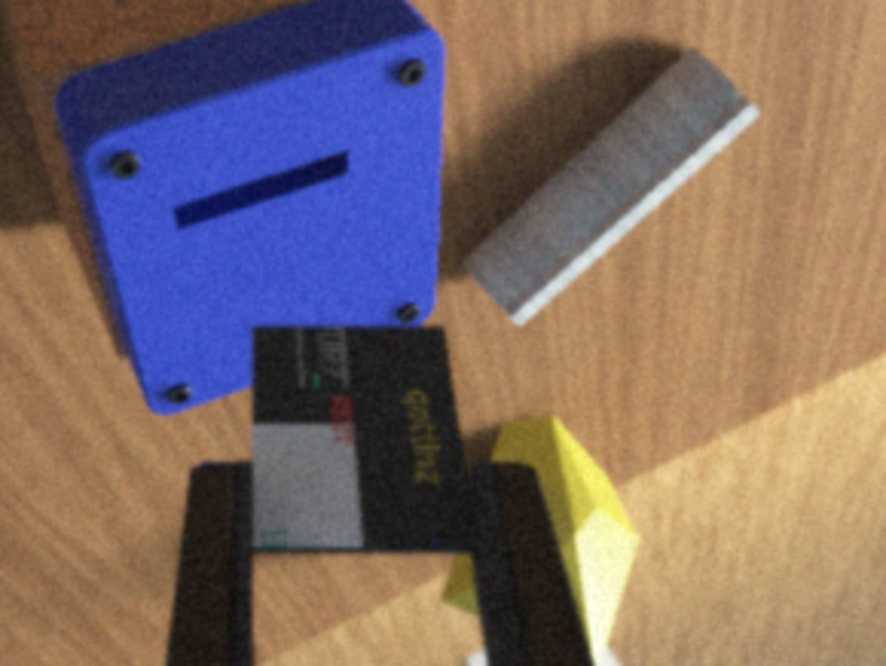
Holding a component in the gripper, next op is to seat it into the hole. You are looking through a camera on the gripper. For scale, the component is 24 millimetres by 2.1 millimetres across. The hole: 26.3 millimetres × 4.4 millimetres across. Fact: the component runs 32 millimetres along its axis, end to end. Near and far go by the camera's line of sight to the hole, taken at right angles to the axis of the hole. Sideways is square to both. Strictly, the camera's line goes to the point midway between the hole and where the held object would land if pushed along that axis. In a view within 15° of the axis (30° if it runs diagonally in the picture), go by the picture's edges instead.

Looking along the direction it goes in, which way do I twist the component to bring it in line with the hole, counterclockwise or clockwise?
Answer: Twist it 6° counterclockwise.

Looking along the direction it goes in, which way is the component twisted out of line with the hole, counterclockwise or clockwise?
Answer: It's twisted 6° clockwise out of line.

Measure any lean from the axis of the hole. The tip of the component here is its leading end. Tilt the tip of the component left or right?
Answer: Left
